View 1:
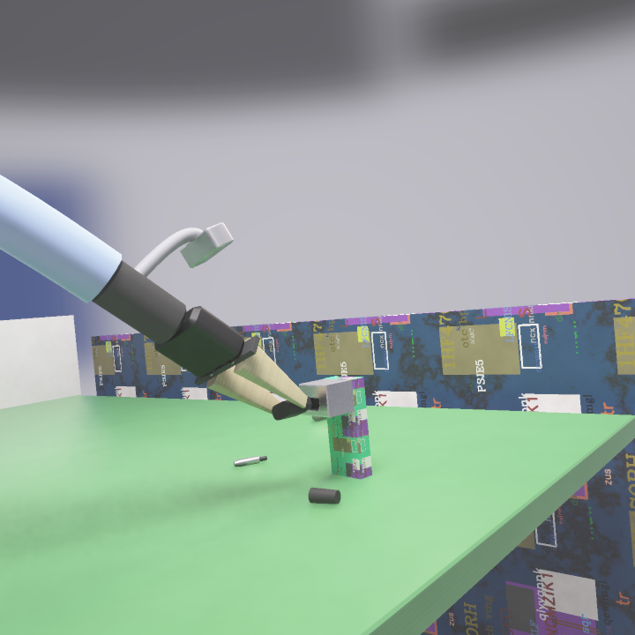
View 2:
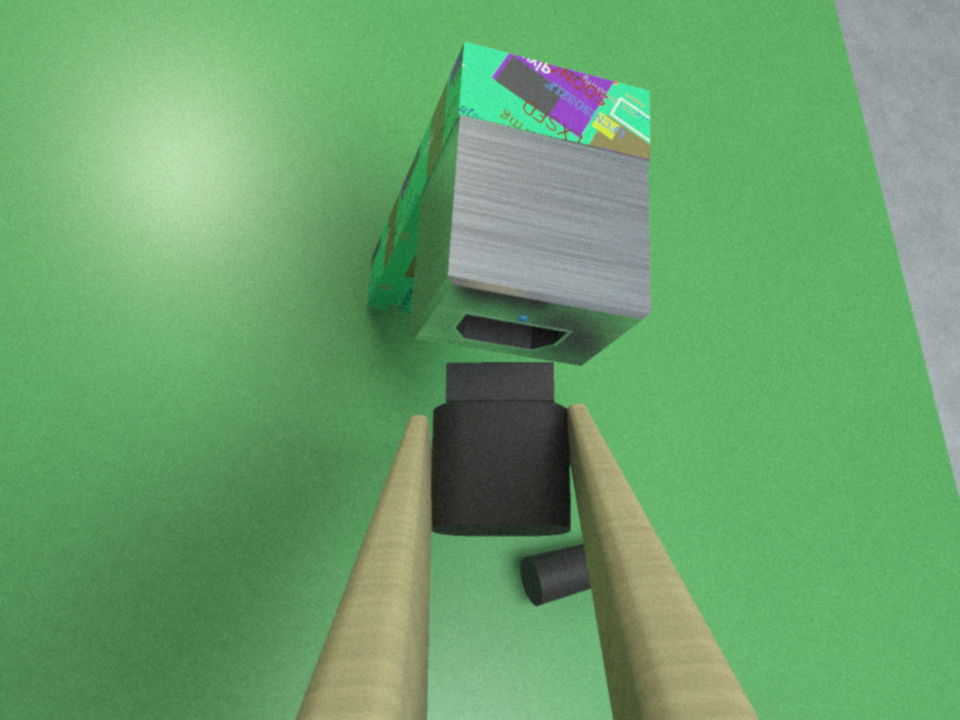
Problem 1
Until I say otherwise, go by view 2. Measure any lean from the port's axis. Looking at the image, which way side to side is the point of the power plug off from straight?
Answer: Left
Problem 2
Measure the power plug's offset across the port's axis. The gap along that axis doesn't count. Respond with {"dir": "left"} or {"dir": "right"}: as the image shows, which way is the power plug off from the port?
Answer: {"dir": "left"}
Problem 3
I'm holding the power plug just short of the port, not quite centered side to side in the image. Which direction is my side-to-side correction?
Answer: Rightward.
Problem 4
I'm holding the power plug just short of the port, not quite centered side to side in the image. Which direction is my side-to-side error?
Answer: Leftward.
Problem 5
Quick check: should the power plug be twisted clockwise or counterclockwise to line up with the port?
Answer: clockwise
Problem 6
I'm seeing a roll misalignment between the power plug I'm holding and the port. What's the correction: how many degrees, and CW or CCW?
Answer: 19.8° CW
